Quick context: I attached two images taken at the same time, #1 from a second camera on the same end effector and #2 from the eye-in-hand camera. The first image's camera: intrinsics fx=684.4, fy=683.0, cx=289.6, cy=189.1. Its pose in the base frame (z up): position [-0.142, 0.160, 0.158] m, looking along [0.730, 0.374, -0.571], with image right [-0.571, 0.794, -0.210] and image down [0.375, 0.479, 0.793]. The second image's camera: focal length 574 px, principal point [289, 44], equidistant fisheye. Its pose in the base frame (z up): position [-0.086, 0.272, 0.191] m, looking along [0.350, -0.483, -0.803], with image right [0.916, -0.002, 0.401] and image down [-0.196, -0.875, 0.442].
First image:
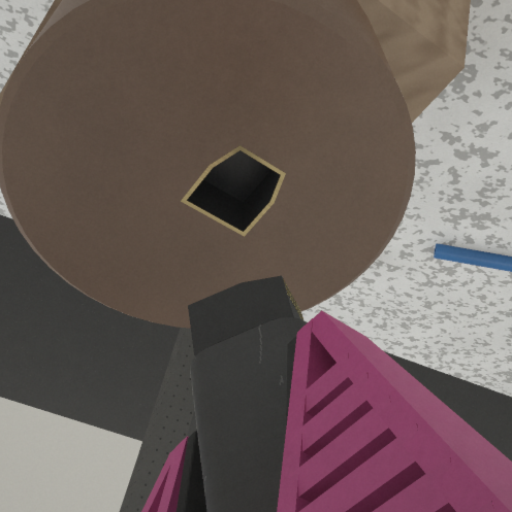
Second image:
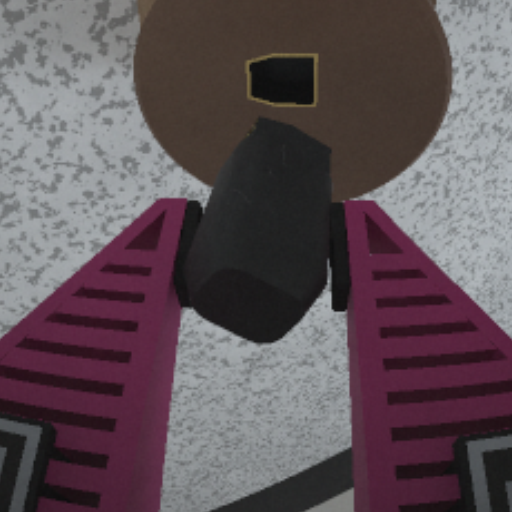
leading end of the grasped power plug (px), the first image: [248, 311]
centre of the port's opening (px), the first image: [237, 190]
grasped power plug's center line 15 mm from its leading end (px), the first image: [266, 390]
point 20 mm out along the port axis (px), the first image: [236, 258]
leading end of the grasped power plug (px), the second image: [280, 152]
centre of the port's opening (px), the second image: [281, 80]
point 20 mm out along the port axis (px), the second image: [277, 133]
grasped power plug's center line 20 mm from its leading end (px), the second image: [266, 217]
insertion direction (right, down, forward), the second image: [0.03, -0.48, 0.87]
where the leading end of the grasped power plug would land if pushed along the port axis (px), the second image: [286, 69]
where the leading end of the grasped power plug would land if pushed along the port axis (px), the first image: [247, 201]
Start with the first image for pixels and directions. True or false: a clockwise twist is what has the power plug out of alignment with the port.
True
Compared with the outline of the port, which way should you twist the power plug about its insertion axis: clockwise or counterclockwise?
Twist it counterclockwise.
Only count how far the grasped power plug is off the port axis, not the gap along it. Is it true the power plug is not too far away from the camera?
No
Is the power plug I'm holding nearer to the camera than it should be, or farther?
It's farther than it should be.
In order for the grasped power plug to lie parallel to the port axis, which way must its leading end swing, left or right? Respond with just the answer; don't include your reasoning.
right
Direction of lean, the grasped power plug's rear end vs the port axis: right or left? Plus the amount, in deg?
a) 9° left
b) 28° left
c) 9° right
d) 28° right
c
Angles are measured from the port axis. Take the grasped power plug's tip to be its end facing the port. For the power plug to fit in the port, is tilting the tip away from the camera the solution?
Yes
